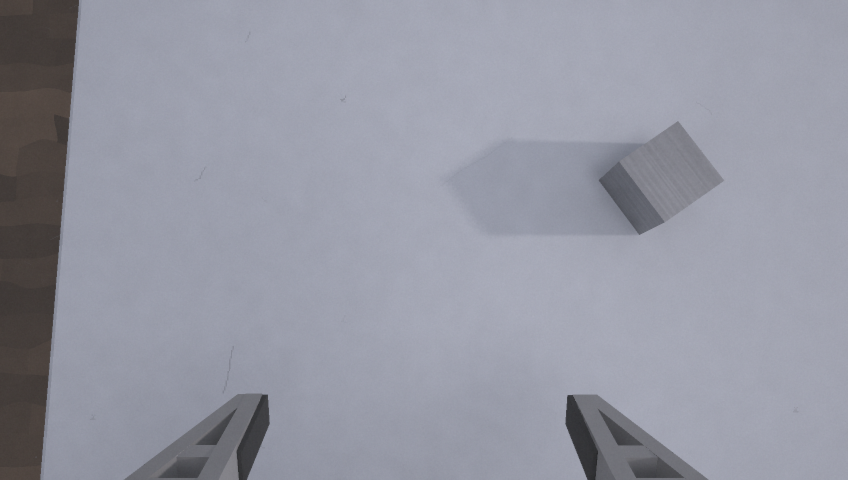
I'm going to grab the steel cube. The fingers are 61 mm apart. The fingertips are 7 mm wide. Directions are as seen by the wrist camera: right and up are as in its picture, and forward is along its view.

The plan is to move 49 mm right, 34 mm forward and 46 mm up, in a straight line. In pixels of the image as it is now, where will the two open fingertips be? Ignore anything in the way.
(492, 194) and (728, 196)

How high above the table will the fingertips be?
31 mm

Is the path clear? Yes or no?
Yes

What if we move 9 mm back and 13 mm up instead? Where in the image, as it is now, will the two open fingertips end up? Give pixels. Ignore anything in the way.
(258, 353) and (575, 354)

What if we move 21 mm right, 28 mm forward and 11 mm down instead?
(381, 425) and (626, 426)

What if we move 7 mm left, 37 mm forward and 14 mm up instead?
(274, 319) and (507, 320)

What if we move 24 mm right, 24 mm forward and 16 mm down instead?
(393, 448) and (645, 448)

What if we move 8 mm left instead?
(232, 408) and (529, 409)
